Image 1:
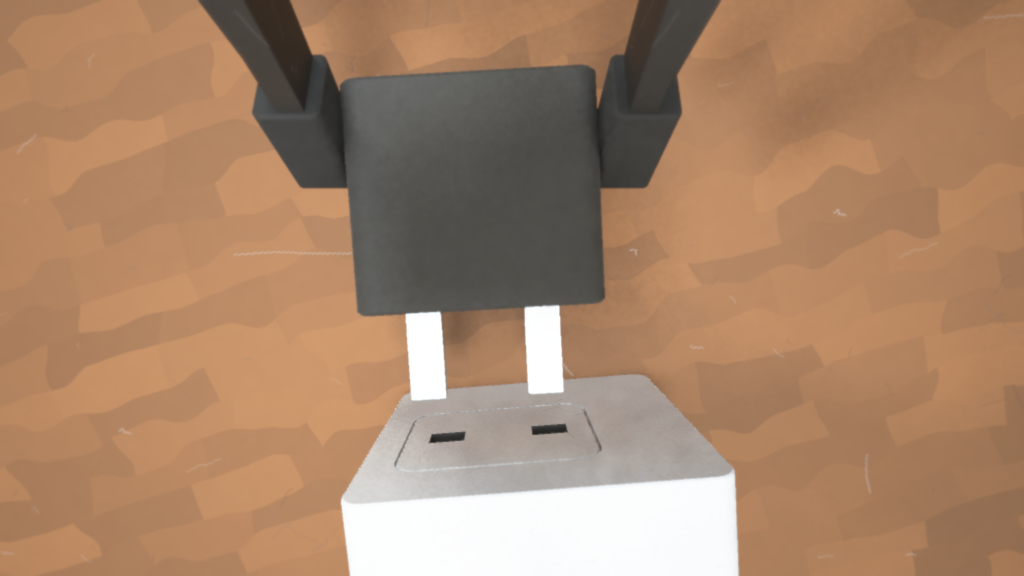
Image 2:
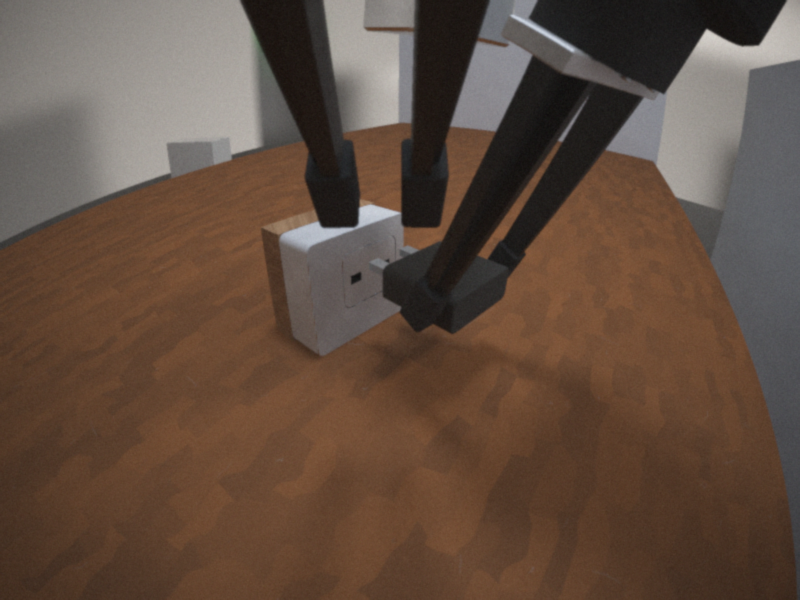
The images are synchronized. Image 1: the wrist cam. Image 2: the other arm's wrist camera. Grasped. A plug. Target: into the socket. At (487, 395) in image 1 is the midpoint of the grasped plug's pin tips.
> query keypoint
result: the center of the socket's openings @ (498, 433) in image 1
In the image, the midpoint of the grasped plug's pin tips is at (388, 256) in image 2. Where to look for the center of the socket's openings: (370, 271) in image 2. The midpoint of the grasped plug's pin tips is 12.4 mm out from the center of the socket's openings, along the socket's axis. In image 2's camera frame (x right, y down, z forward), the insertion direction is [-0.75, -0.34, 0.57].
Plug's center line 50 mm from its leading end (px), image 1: (472, 128)
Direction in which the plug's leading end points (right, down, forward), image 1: [0.06, 1.00, 0.08]
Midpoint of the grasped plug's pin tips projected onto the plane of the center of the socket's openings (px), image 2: (371, 250)
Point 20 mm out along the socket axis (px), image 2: (398, 282)
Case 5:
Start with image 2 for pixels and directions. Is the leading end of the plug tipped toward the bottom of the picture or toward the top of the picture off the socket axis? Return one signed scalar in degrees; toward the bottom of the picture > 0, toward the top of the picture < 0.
-2.4
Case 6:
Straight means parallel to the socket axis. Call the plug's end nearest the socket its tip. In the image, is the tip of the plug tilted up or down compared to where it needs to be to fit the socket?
up
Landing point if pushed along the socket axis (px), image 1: (493, 457)
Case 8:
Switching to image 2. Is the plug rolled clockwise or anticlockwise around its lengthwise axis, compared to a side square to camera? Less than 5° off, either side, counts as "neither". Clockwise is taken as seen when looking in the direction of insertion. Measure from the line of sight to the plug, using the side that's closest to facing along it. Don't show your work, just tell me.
Anticlockwise
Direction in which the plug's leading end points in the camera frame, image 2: [-0.73, -0.38, 0.57]
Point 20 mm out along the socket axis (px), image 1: (490, 342)
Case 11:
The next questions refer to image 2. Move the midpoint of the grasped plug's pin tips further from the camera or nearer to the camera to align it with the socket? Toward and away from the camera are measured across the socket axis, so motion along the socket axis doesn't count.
Further
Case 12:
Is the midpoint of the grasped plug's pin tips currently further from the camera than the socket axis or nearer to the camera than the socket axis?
Nearer
